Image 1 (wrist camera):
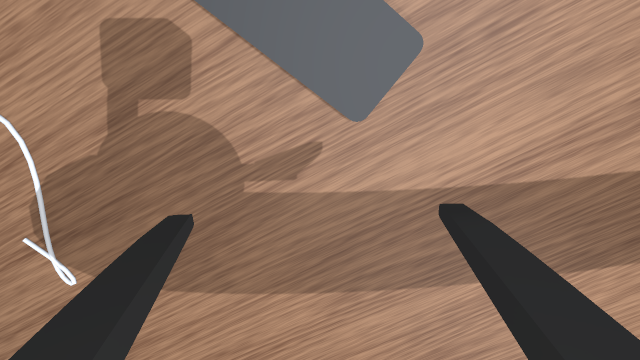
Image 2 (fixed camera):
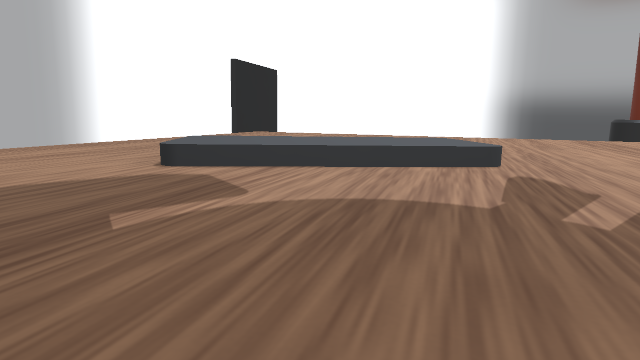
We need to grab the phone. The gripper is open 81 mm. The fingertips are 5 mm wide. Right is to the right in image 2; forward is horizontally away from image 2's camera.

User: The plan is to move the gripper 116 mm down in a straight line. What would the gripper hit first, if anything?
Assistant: Nothing
